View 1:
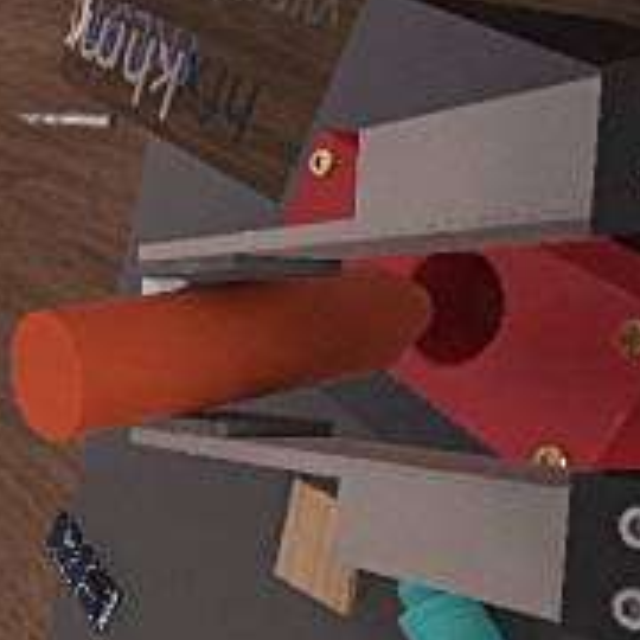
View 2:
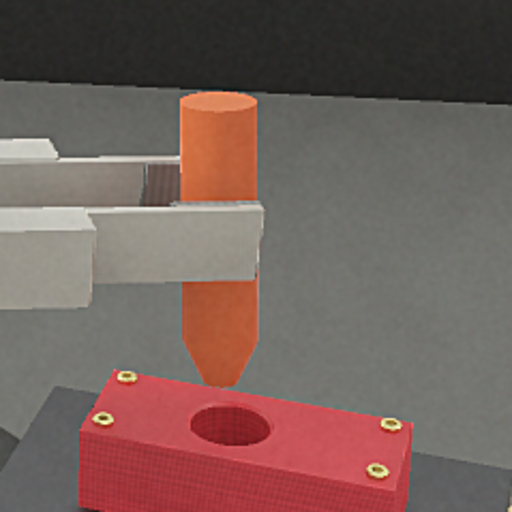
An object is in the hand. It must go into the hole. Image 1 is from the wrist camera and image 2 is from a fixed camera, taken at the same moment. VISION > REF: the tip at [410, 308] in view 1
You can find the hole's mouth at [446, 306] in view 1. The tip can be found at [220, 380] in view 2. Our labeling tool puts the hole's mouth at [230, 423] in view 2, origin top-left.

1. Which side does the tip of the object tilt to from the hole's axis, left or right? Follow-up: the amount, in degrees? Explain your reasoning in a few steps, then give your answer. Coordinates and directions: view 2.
Tip at [220, 380]
50 mm back along its center line: [219, 212]
If it were straight, that would be at [226, 220]
The difference has a component of 7.7 px left
At about 3.68 px/mm, that's 7.7 / 3.68 = 2.1 mm
Its rear end leans asin(2.1 / 50) = 2° that way, so its tip points right
Answer: Right, 2 deg

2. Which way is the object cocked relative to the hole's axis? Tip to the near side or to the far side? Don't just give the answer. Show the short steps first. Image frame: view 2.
If it were straight, the object would be seen about 60° from end-on
It's seen about 67° from end-on
Its rear end leans 67 - 60 = 7° to the far side, so its tip points to the near side
Answer: Near side

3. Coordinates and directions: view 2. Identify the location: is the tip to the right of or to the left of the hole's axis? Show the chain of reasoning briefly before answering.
Tip at [220, 380], hole at [230, 423]
Gap along the axis ≈ 13.8 mm
Pushed straight in, it lands at [218, 423]
Its miss has a component of 11.6 px left
Scale that way ≈ 3.57 px/mm
Offset = 11.6 / 3.57 = 3.2 mm
Answer: Left

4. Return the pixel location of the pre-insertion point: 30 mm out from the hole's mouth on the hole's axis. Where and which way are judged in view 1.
[333, 308]

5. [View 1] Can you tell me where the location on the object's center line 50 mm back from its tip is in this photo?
[203, 347]

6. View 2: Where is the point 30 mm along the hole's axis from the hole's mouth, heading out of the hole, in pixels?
[233, 329]

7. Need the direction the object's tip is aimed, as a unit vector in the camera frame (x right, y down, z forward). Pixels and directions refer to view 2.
[0.04, 0.98, 0.20]

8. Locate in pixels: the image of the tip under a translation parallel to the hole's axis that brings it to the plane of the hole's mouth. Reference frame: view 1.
[461, 308]
